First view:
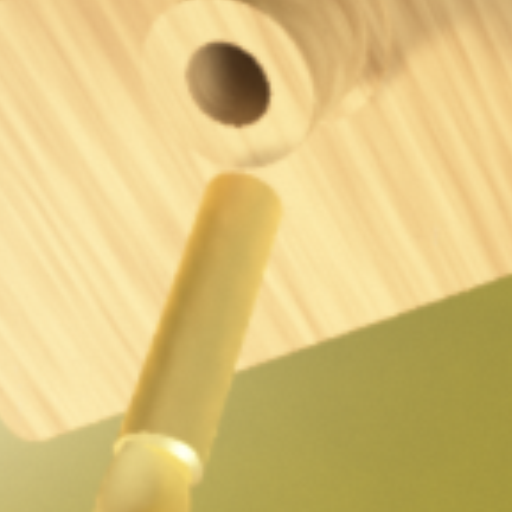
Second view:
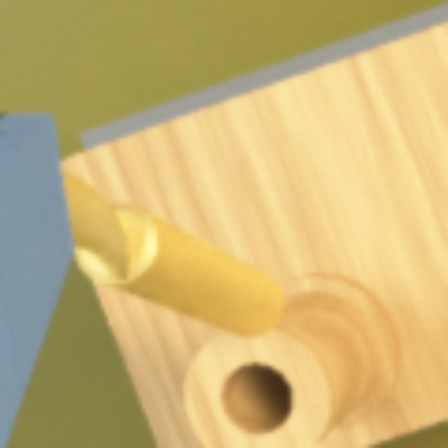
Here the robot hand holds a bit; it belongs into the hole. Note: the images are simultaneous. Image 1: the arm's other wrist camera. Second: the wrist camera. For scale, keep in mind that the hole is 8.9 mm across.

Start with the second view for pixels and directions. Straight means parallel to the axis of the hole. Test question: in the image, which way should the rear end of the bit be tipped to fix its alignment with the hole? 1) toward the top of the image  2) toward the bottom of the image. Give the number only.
2

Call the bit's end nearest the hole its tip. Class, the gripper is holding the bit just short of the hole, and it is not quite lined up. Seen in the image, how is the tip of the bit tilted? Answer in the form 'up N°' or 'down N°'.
down 19°

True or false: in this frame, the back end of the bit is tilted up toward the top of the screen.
True

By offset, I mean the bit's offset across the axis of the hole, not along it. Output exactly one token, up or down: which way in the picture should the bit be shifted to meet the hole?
down

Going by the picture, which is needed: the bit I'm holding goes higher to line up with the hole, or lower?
lower
